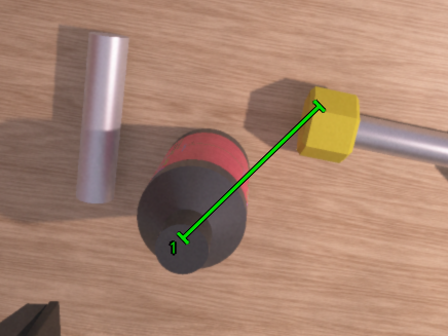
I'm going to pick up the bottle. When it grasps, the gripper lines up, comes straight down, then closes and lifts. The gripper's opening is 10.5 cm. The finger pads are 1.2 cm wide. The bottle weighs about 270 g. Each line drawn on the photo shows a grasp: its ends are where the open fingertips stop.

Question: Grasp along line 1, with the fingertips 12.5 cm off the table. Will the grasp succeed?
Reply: No.
